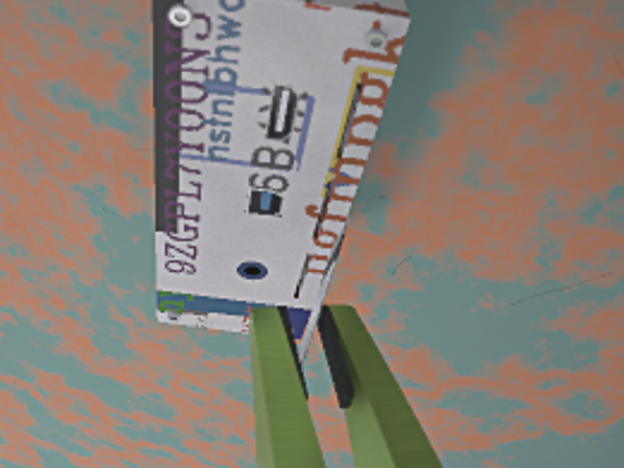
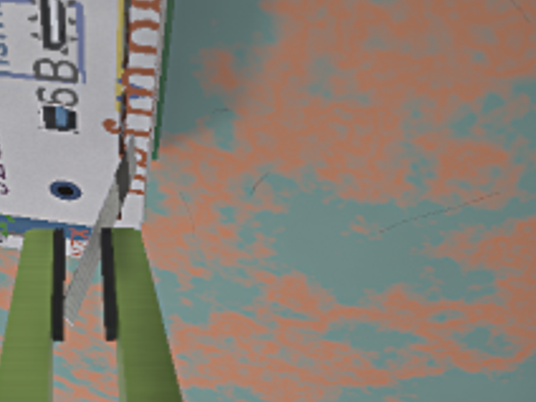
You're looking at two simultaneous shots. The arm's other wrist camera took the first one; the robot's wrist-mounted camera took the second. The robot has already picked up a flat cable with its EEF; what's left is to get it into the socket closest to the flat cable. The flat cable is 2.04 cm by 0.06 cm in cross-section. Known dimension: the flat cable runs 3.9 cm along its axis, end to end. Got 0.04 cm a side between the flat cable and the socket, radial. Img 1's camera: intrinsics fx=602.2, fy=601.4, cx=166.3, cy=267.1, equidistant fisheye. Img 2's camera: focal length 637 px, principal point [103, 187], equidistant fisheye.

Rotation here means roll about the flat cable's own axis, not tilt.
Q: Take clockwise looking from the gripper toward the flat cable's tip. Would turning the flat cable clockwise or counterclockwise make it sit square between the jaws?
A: Clockwise
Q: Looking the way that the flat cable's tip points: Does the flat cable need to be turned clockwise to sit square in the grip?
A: Yes
